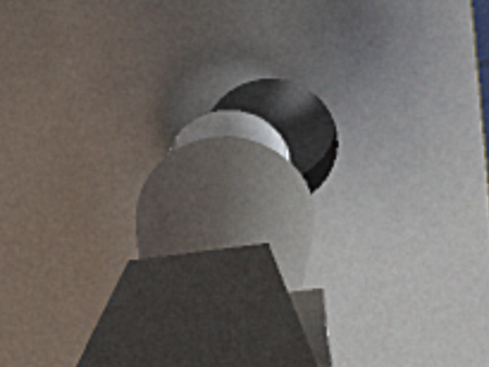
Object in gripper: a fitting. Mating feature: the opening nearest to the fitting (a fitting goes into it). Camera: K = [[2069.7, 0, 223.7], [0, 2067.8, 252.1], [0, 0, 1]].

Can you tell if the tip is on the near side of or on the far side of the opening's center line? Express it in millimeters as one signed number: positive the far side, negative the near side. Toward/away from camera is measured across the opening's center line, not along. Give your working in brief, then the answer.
Tip at [229, 168], opening at [270, 143]
Gap along the axis ≈ 0.2 mm
Pushed straight in, it lands at [229, 167]
Its miss has a component of 25.5 px to the far side
Scale that way ≈ 12.01 px/mm
Offset = 25.5 / 12.01 = 2.1 mm
=> 2.1
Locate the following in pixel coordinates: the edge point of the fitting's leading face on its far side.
[226, 223]
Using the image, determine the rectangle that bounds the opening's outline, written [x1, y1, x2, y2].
[202, 78, 338, 207]
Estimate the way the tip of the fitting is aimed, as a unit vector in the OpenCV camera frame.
[0.03, -0.37, 0.93]
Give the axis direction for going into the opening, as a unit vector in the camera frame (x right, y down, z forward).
[0.03, -0.37, 0.93]
